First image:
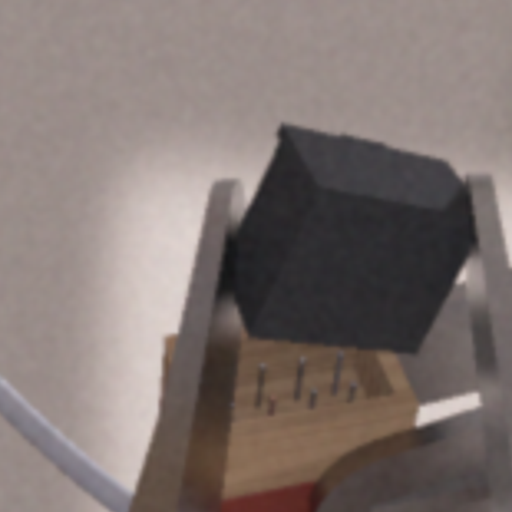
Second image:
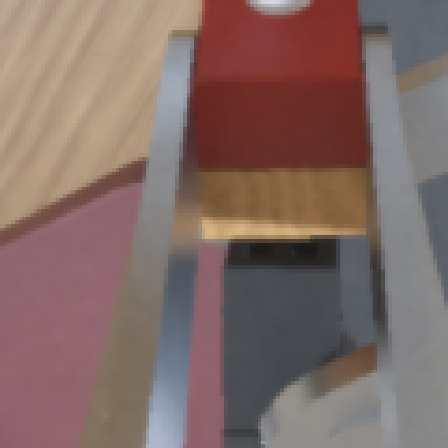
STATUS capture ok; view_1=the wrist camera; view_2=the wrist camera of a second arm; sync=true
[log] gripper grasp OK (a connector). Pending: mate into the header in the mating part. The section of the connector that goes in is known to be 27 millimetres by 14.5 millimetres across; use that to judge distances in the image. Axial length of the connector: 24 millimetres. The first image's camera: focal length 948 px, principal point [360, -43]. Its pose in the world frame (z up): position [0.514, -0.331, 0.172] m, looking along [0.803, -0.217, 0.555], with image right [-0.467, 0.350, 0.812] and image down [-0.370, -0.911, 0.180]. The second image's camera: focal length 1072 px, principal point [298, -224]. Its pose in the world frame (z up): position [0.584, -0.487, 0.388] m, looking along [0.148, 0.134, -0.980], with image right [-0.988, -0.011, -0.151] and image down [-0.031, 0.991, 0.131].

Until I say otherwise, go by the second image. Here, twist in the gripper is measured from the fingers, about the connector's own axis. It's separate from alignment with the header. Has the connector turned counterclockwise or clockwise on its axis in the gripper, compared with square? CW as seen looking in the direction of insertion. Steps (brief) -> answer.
Across its leading end, its midline runs from [233, 216] to [338, 217]
Square in the fingers, that would run from [236, 226] to [334, 207]
So it's rolled about 25° counterclockwise
=> counterclockwise
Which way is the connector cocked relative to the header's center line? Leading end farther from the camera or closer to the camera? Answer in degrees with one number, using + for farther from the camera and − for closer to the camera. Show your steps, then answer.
Leading end at [286, 216]
20 mm back along its center line: [287, 356]
If it were straight, that would be at [290, 322]
The difference has a component of 39.2 px closer to the camera
At about 6.08 px/mm, that's 39.2 / 6.08 = 6.4 mm
Its back end leans asin(6.4 / 20) = 19° that way, so its leading end points farther from the camera
=> 19
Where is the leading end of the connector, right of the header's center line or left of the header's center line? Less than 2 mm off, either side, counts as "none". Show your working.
Leading end at [286, 216], header at [285, 144]
Gap along the axis ≈ 9.8 mm
Pushed straight in, it lands at [283, 160]
Its miss has a component of 2.6 px left
Scale that way ≈ 7.35 px/mm
Offset = 2.6 / 7.35 = 0.4 mm
=> none
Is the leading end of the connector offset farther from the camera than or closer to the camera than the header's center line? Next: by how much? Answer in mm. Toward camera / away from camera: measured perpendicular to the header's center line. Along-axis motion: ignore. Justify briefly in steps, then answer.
The second image: leading end at [286, 216], header at [285, 144]
The first image: leading end at [317, 311], header at [289, 369]
Let g be the gap along the axis, d the offset away from the second image's camera, and s the offset to the right in the second image
s ≈ -0.4 mm
In the second image it looks 9.4 mm out along the axis: 0.75 g - 0.66 d = 9.4
In the first image it looks 2.9 mm across the axis (right is positive): -0.94 d + 0.33 s = 2.9
Solving: g = 9.7 mm, d = -3.2 mm
=> closer, 3.2 mm
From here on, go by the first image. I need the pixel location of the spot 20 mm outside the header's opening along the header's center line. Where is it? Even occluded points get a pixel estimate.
[304, 255]
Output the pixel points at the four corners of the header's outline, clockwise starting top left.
[185, 345], [361, 320], [395, 394], [204, 428]
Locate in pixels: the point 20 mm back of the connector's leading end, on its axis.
[378, 193]
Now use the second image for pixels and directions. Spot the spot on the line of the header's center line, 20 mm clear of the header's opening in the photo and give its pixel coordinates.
[290, 254]
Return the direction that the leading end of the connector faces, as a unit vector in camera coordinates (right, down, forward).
[-0.01, -1.00, -0.06]
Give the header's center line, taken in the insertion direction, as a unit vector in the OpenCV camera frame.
[-0.03, -0.93, -0.38]
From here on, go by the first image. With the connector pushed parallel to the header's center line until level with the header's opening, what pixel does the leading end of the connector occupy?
[309, 365]
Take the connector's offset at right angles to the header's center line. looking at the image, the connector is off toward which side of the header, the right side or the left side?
the right side
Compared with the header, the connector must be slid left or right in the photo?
Left
